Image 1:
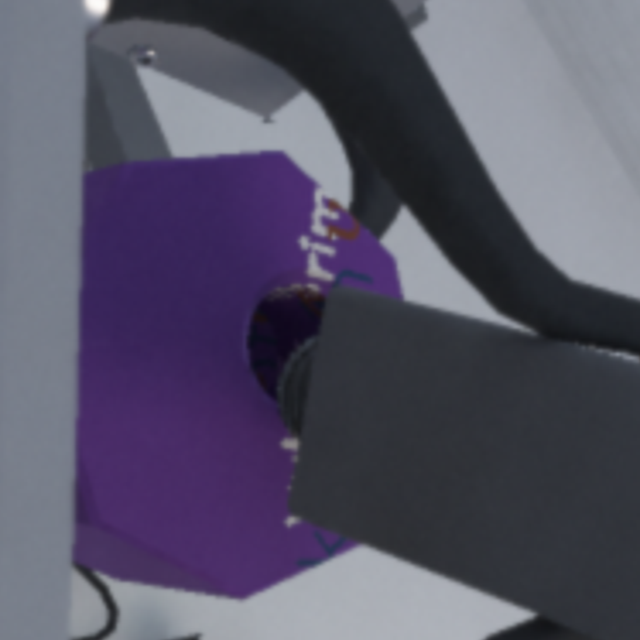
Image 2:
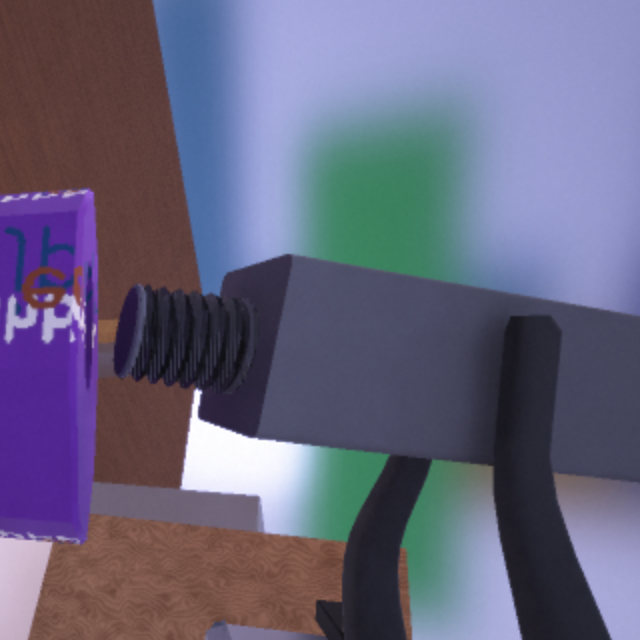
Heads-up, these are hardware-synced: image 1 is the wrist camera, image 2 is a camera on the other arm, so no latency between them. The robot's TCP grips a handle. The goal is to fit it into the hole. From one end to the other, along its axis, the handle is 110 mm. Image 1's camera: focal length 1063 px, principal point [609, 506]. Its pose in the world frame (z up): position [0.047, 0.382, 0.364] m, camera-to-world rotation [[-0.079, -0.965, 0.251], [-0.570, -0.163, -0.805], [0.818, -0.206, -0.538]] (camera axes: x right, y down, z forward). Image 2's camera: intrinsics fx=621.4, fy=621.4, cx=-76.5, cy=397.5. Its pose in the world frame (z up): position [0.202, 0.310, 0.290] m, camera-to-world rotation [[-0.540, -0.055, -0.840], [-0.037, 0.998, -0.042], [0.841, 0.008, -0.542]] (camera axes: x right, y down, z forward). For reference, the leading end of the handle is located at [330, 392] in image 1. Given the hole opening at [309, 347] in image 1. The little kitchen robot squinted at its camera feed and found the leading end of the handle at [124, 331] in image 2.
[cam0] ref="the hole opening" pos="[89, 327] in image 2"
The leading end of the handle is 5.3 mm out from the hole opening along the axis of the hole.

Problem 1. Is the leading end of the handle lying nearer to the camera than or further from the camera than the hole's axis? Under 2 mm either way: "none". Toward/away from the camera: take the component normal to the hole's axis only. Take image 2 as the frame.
Further

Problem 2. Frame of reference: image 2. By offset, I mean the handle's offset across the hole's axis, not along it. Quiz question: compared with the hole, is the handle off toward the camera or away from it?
Away from it

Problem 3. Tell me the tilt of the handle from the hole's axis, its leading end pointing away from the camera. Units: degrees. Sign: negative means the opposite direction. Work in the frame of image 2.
-11.5

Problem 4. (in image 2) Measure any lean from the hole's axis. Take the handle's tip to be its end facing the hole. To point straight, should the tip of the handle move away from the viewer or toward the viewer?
away
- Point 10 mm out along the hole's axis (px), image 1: [360, 344]
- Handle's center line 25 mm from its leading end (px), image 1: [441, 428]
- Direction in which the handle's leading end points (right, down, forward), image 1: [-0.69, -0.24, 0.69]
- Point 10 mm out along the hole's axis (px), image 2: [157, 327]
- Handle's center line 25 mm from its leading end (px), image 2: [284, 353]
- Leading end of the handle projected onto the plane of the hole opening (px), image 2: [91, 331]
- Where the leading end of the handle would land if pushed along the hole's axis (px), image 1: [304, 392]

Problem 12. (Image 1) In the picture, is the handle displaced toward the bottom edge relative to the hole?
Yes

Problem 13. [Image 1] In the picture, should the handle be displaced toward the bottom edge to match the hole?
No
